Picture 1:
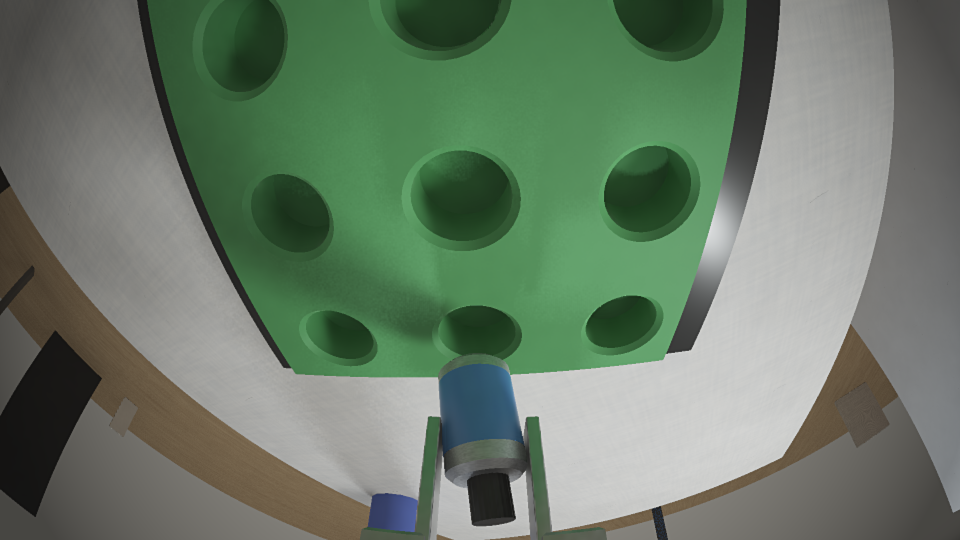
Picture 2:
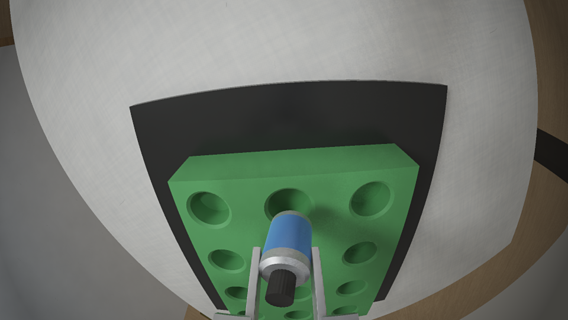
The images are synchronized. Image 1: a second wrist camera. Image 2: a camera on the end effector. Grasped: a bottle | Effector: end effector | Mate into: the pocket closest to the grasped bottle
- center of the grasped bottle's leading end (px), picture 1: (473, 370)
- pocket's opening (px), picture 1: (476, 337)
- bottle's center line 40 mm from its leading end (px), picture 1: (490, 494)
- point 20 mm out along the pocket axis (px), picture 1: (476, 386)
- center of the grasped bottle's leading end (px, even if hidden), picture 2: (291, 224)
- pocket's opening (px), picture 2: (289, 209)
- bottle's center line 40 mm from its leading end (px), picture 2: (281, 285)
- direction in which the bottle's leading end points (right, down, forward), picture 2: [0.12, -0.37, 0.92]
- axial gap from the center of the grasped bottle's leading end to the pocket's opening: 13.7 mm
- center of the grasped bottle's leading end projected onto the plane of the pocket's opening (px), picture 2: (291, 209)
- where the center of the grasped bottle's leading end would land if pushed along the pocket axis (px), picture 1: (474, 337)
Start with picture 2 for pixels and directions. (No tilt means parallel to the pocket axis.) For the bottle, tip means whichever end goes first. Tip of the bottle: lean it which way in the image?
Left
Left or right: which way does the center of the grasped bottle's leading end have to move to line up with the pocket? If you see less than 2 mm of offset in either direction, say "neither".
neither
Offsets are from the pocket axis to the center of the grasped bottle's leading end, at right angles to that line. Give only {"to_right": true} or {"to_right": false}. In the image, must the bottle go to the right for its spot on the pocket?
{"to_right": false}
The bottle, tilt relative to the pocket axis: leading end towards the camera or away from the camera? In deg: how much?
away, 3 degrees
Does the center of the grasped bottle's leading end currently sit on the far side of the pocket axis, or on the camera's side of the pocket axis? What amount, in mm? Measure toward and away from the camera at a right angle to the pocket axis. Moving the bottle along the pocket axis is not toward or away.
far side, 0.1 mm
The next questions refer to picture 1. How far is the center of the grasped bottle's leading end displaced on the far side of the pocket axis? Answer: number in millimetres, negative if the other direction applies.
0.0
